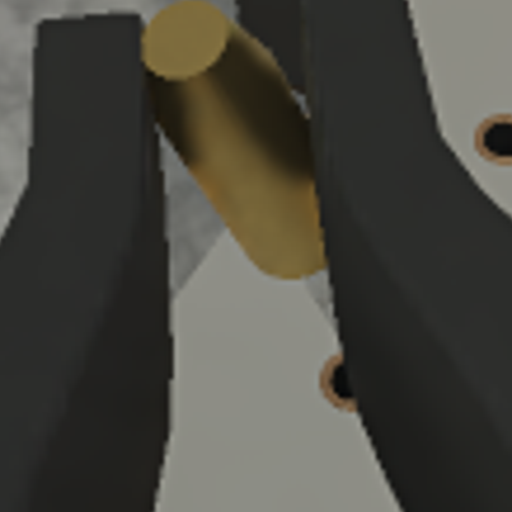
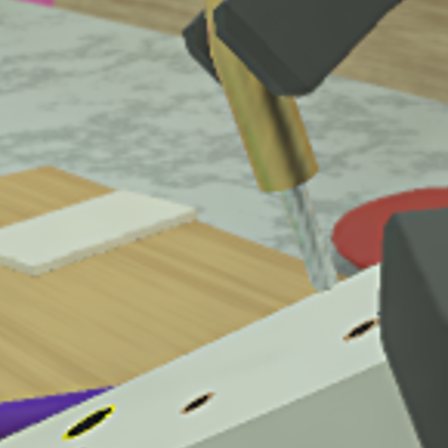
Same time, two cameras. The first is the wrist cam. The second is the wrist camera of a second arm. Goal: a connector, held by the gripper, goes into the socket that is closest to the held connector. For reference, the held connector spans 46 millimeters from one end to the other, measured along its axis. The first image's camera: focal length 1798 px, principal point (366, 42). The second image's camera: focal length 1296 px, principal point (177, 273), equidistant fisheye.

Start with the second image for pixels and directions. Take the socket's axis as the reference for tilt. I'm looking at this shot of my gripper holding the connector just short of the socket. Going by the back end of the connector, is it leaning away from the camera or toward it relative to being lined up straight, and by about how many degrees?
Toward the camera, 11°
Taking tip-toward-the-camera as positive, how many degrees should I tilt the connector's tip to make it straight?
11 degrees
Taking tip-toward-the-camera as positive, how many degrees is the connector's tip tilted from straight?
-11 degrees
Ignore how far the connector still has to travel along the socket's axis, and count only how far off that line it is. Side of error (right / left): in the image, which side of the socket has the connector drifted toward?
Left
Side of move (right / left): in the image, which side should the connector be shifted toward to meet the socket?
Right
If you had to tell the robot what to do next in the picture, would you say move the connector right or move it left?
I'd say move it right.
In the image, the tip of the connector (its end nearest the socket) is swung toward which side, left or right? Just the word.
left
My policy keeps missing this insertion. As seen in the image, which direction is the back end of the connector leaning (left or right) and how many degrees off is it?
Right, 10 degrees
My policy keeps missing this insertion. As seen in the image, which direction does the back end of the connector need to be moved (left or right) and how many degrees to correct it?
Left, 10 degrees
